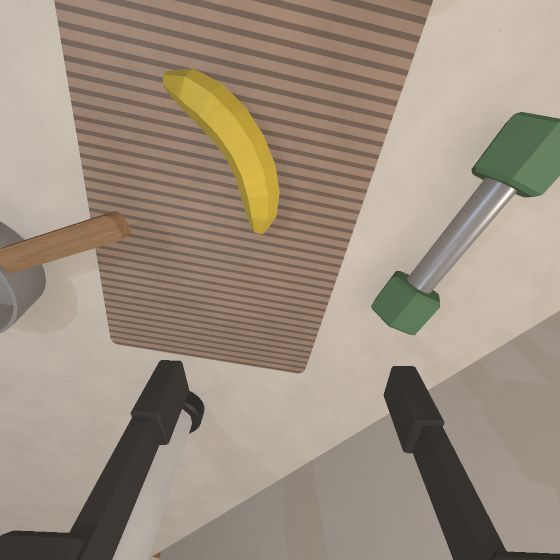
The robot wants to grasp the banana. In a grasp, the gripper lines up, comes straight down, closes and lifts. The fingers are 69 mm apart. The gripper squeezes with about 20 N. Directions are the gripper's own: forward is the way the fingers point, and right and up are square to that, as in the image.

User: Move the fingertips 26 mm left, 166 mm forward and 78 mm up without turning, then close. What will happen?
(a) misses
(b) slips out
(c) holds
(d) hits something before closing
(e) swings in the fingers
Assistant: d

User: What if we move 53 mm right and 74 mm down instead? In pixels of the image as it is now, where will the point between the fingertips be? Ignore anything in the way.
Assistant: [395, 487]

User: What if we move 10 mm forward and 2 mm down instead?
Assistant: [285, 360]

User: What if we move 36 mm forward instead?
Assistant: [286, 314]

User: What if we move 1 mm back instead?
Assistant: [285, 379]

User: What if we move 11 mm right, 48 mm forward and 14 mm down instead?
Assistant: [307, 322]

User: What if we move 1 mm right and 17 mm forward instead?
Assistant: [289, 342]

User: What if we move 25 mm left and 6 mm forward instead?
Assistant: [217, 363]

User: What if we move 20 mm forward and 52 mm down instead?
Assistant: [285, 417]
